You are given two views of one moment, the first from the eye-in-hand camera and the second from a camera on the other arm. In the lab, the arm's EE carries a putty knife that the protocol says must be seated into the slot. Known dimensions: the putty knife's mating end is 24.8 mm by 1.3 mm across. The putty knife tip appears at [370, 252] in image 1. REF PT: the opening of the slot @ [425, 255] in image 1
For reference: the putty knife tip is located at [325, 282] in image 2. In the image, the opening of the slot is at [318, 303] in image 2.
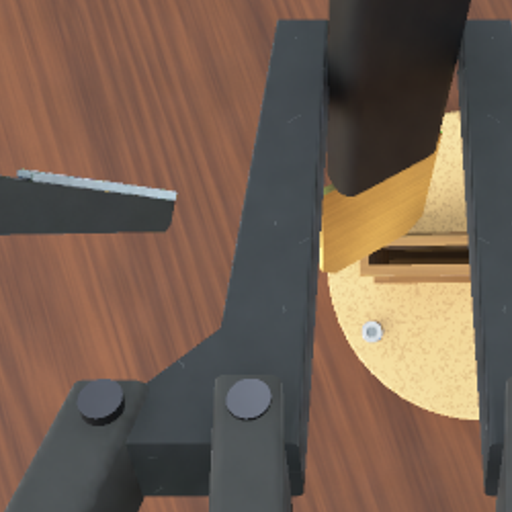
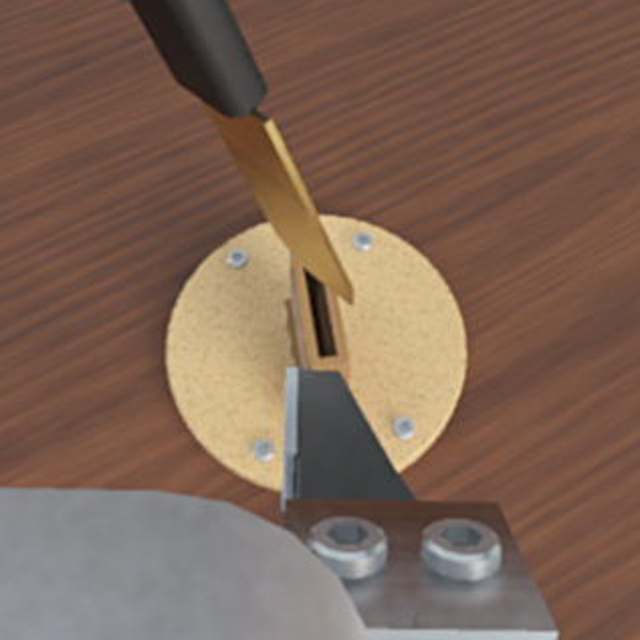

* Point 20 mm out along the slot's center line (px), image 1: [414, 253]
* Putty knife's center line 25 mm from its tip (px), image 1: [375, 213]
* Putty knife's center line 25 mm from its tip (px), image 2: [282, 203]
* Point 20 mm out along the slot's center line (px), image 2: [318, 261]
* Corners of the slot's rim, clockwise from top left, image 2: [300, 254], [318, 251], [338, 355], [318, 358]
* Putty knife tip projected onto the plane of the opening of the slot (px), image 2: [324, 337]
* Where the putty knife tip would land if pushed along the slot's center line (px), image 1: [389, 254]
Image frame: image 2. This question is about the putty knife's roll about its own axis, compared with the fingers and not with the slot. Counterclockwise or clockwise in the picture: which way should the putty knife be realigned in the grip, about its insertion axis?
clockwise
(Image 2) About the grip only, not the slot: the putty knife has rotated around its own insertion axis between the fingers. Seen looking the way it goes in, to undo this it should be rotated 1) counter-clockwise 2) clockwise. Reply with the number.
2
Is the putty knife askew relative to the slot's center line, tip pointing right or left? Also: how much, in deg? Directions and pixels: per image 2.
19° right
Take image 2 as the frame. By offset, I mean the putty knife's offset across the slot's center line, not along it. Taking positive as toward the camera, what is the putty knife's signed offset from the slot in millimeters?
+9 mm
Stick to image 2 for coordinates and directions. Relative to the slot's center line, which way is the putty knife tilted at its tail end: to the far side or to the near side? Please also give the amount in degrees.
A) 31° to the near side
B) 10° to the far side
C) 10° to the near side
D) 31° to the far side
B
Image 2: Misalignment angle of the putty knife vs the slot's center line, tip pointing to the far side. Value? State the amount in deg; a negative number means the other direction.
-10
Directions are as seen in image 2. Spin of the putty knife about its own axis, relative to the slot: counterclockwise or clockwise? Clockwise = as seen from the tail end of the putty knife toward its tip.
Counterclockwise
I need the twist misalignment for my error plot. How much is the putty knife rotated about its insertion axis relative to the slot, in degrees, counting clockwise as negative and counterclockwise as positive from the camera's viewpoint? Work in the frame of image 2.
31°
